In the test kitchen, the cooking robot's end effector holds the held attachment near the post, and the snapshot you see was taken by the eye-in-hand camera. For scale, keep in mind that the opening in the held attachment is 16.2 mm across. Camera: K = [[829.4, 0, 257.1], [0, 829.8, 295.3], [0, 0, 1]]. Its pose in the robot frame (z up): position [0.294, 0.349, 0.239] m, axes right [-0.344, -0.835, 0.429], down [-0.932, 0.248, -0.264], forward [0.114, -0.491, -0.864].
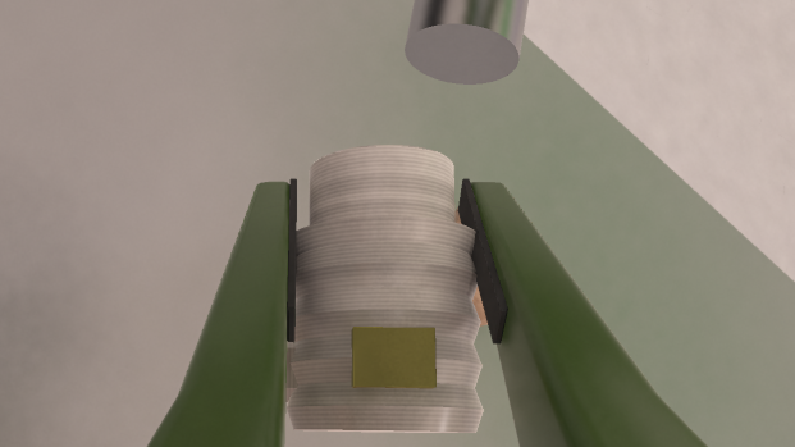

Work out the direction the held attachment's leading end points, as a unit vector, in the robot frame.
[0.93, -0.34, 0.12]
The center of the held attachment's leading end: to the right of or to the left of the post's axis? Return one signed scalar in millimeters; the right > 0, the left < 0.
-7.9
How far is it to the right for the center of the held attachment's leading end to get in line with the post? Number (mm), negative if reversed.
7.9
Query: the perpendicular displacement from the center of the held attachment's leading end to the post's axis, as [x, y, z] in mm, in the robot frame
[-3.5, -3.4, 7.4]
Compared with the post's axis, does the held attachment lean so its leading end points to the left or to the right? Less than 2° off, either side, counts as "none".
left
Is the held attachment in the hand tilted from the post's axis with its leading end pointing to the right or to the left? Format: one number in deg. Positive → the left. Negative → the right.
11
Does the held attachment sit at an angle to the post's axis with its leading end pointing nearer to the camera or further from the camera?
nearer
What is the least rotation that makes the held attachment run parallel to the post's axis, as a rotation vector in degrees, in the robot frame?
[1, -3, -11]
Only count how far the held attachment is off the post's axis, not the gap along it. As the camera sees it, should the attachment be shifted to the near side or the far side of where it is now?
the near side
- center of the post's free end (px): x=460, y=55
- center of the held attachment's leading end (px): x=380, y=168
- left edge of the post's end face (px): x=404, y=48
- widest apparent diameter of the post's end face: 115 px
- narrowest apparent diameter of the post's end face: 60 px
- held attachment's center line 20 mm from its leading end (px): x=382, y=311
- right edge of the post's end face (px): x=518, y=63
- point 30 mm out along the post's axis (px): x=423, y=263
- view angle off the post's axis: 60°
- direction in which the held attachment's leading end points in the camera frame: [0.02, -0.99, 0.17]
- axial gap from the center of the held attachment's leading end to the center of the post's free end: 16.4 mm
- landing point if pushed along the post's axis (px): x=401, y=63
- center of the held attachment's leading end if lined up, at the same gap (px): x=440, y=166
